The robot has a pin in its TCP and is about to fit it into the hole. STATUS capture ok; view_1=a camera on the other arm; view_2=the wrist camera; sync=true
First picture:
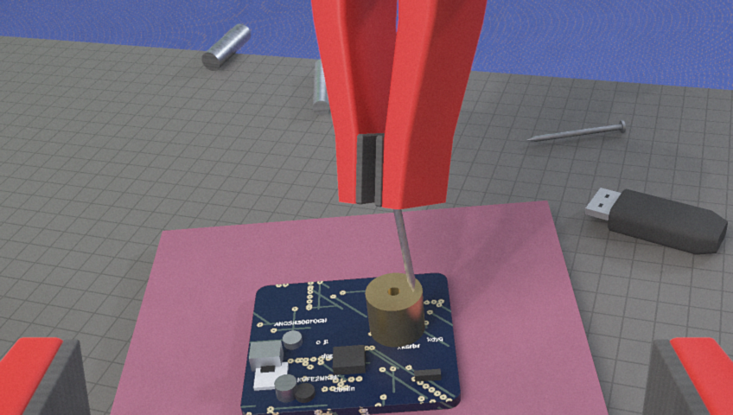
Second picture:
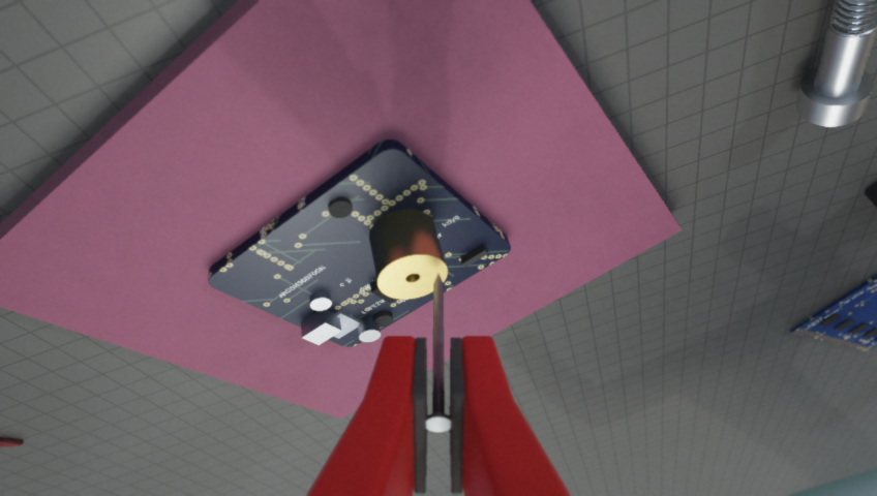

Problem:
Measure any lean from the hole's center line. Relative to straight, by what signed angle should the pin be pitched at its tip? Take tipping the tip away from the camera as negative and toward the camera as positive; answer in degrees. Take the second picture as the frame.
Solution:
+8.8°

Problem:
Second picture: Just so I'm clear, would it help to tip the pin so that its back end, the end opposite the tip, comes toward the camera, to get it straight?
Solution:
No

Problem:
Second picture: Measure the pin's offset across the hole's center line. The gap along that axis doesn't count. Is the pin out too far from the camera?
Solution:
No

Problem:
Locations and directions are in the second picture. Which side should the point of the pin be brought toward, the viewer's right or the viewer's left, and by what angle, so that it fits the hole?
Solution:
The viewer's left, 11.1°

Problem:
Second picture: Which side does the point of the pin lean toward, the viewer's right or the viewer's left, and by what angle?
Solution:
The viewer's right, 11.1°

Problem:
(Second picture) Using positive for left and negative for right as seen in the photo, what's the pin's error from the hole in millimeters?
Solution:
-6.2 mm

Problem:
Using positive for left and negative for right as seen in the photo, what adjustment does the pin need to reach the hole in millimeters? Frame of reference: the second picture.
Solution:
+6.2 mm
